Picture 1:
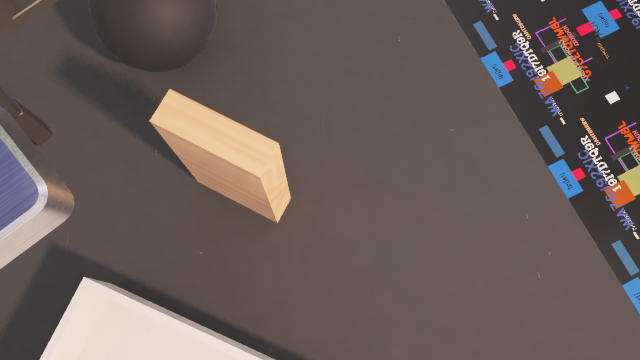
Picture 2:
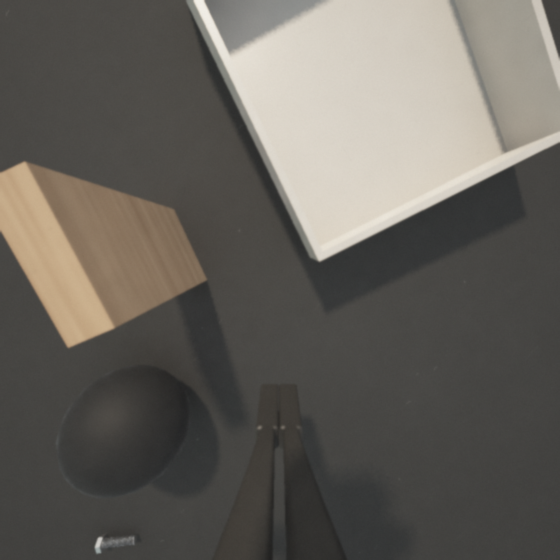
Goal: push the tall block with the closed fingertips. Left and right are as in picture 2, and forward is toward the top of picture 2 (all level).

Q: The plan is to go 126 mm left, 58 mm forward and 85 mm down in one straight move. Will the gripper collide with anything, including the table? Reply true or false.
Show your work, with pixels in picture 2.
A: Path of the gripper's tip: [278, 392] to [124, 266]
Height above the table: 53 mm to -33 mm
After 85 mm, the body of the gripper hits the tall block at [67, 347].
Answer: true
